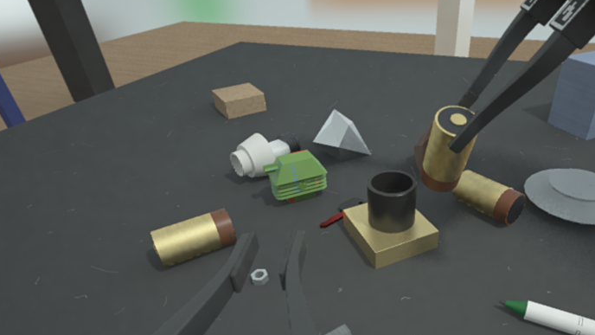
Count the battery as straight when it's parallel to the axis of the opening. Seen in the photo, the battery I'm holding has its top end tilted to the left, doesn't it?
No
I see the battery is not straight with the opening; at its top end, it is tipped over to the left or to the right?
It is tipped to the right.
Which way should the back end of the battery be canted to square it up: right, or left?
It should be canted left.
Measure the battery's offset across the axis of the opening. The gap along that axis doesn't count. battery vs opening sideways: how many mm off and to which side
31.5 mm, right
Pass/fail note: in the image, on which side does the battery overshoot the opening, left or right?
Right
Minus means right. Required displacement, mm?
31.5 mm
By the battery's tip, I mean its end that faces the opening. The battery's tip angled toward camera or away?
away
